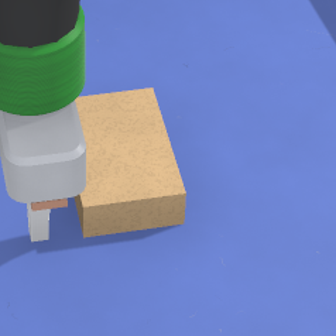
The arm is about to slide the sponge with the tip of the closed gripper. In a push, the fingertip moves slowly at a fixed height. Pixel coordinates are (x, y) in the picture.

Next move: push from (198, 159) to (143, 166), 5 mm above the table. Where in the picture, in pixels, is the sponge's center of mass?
(119, 160)

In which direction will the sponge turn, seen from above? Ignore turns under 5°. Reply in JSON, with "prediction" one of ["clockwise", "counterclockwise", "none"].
{"prediction": "none"}
